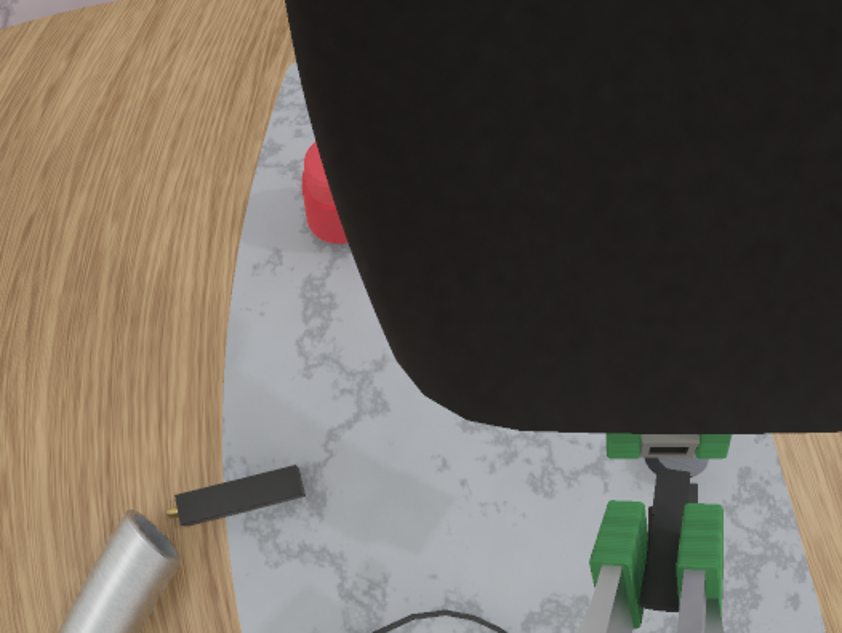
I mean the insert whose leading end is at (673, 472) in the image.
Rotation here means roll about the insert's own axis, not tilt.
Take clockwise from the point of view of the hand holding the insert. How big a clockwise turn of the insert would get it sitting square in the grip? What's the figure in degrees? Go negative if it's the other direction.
-12
